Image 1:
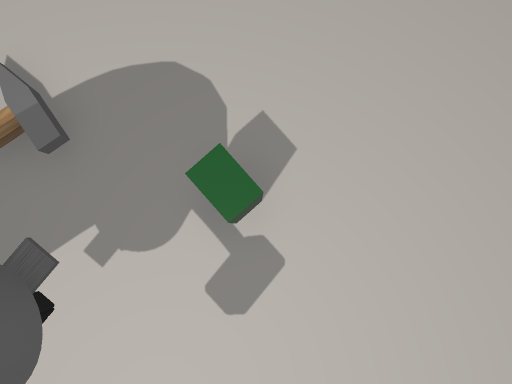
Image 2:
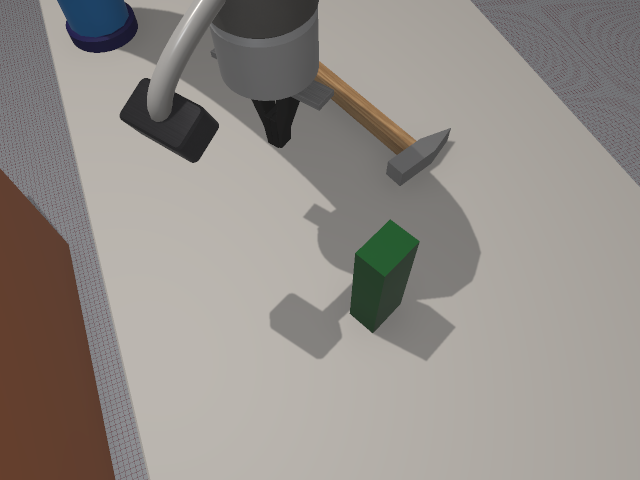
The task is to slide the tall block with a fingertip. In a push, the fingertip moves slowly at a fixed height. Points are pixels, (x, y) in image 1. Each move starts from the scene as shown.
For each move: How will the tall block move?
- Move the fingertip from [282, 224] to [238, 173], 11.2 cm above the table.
It starts to tip over.
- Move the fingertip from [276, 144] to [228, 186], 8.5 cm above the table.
It starts to tip over.
